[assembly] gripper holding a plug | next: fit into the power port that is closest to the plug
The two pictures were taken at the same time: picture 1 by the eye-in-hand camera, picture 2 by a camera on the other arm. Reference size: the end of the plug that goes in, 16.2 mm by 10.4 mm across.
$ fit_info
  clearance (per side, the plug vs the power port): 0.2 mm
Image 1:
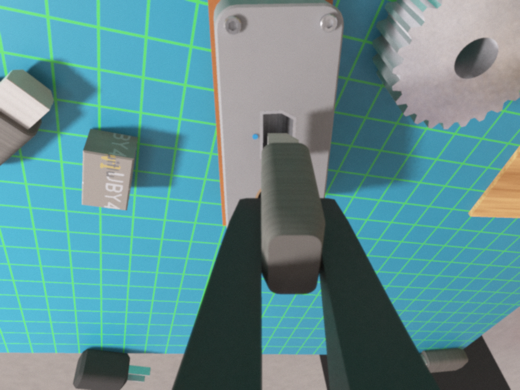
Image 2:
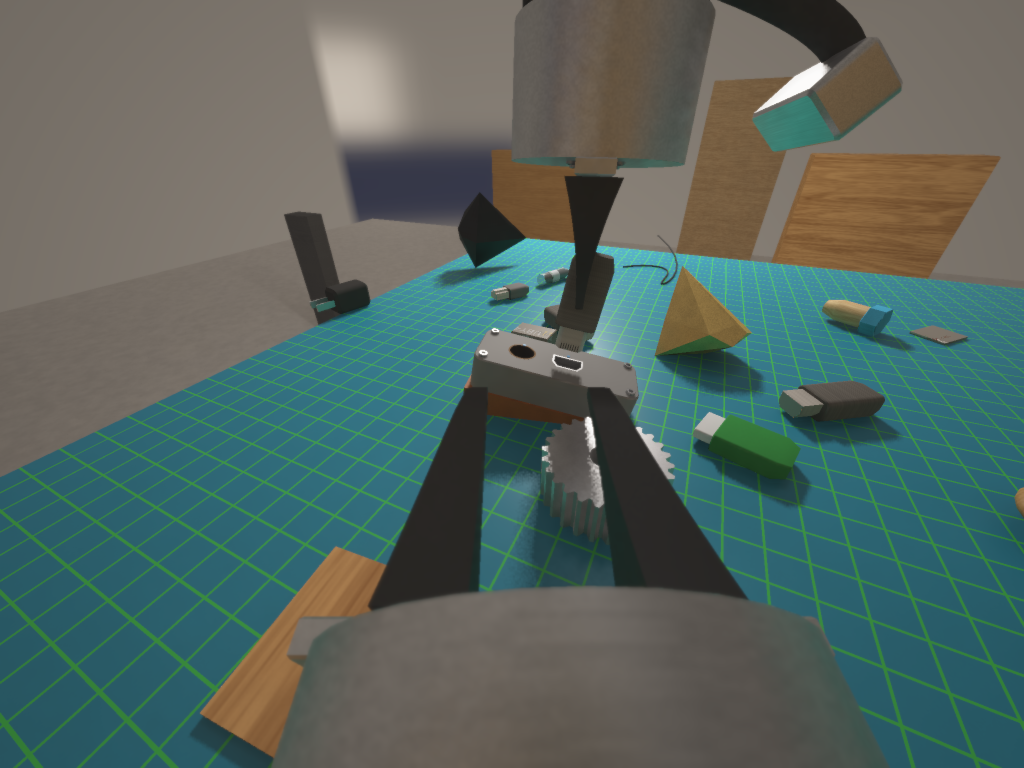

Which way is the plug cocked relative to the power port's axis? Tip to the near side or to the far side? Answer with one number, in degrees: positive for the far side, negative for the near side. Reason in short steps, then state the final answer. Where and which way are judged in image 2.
Tip at (568, 347)
50 mm back along its center line: (593, 261)
If it were straight, that would be at (594, 264)
The difference has a component of 3.0 px to the far side
At about 0.54 px/mm, that's 3.0 / 0.54 = 5.6 mm
Its back end leans asin(5.6 / 50) = 6° that way, so its tip points to the near side
So: -6
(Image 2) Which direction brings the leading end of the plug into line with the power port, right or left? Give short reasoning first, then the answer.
Tip at (568, 347), power port at (567, 363)
Gap along the axis ≈ 10.8 mm
Pushed straight in, it lands at (564, 362)
Its miss has a component of 3.5 px left
Scale that way ≈ 1.66 px/mm
Offset = 3.5 / 1.66 = 2.1 mm
So: Right
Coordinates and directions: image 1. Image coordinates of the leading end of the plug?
(282, 154)
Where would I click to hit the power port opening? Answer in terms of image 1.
(277, 135)
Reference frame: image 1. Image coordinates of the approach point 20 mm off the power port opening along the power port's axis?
(287, 162)
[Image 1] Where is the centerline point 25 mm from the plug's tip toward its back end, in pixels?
(286, 195)
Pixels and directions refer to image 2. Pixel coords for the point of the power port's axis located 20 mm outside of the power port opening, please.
(576, 334)
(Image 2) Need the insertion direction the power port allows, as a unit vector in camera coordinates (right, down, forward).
[-0.18, 0.80, 0.57]
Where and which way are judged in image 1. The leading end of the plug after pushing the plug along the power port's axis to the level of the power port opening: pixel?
(277, 140)
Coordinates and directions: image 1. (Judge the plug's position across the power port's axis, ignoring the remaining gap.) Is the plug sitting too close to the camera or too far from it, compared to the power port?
Too far
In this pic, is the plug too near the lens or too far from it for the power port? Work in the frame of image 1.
Too far
